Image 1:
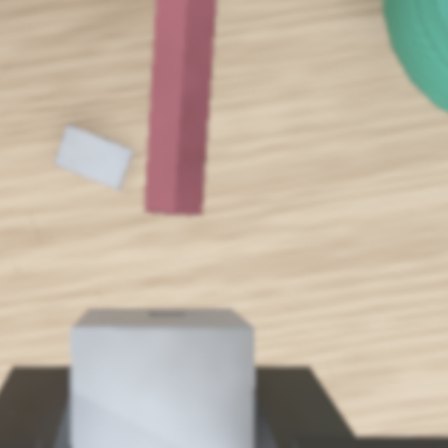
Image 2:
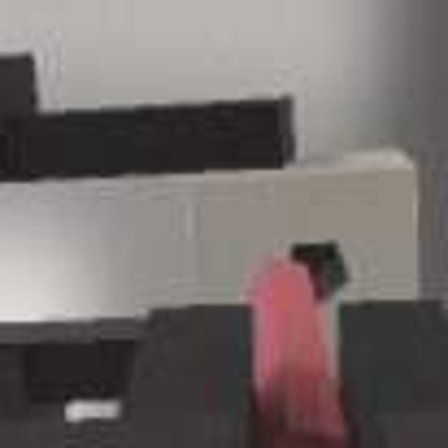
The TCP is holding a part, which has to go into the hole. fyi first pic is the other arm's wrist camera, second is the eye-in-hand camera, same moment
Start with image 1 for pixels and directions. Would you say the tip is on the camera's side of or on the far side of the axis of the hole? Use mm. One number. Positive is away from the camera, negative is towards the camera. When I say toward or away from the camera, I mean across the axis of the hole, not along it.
-6.0

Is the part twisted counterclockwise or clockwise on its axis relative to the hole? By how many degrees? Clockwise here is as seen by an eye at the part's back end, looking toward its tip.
17 degrees clockwise

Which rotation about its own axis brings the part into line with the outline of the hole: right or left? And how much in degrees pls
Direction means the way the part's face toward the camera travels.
17 degrees right

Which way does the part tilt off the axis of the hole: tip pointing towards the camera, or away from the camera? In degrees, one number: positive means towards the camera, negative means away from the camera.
+2

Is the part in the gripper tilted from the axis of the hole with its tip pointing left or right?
left

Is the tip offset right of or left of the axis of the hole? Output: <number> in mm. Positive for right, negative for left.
-0.6

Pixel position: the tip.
(172, 213)

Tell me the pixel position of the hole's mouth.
(175, 314)

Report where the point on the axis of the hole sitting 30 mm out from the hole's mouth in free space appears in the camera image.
(176, 140)

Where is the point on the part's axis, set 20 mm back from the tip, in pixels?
(180, 91)

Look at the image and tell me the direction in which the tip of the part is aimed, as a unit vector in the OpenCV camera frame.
[-0.06, 0.99, 0.14]

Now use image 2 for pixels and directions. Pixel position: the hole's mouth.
(316, 272)

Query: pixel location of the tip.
(280, 286)

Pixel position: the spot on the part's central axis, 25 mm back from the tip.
(286, 325)

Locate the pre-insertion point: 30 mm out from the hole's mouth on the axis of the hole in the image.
(321, 302)

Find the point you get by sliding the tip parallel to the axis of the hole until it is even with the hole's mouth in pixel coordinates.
(280, 270)

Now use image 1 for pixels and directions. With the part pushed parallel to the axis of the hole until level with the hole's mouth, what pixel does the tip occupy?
(172, 316)

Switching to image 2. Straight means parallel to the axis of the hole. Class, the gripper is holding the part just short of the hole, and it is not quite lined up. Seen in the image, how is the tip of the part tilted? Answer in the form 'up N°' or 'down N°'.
up 3°
